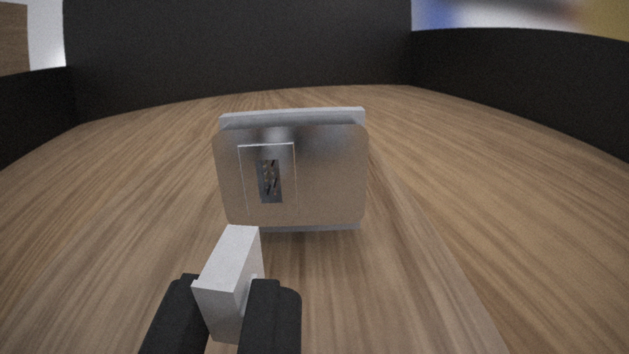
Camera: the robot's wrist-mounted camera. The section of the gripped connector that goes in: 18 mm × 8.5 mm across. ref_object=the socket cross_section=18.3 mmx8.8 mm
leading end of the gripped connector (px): (247, 251)
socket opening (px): (269, 182)
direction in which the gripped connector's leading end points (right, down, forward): [0.04, -0.40, 0.92]
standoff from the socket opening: 0.0350 m
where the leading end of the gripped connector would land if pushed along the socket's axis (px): (264, 192)
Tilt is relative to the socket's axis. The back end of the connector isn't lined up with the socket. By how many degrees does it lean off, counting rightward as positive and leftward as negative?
-4°
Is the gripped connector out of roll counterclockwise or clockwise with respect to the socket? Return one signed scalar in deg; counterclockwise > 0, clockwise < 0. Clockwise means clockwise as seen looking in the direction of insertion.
-3
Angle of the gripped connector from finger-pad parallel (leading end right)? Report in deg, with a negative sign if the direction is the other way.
3
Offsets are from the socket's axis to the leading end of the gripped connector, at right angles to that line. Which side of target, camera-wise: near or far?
Far.
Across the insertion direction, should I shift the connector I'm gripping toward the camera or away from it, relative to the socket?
I should shift it toward the camera.
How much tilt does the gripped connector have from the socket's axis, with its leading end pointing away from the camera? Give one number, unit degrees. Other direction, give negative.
1
